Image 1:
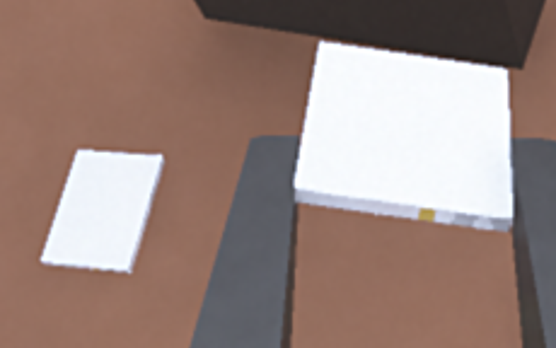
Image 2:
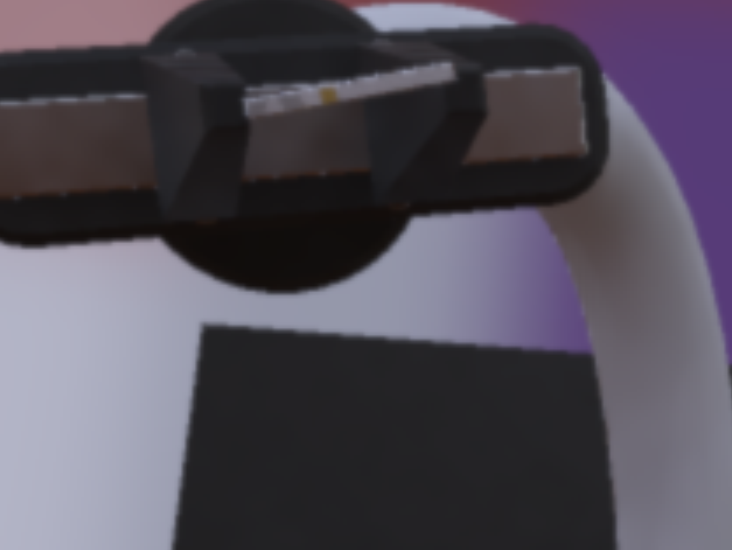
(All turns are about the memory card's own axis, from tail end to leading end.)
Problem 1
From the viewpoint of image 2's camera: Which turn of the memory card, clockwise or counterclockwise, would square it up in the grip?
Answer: clockwise
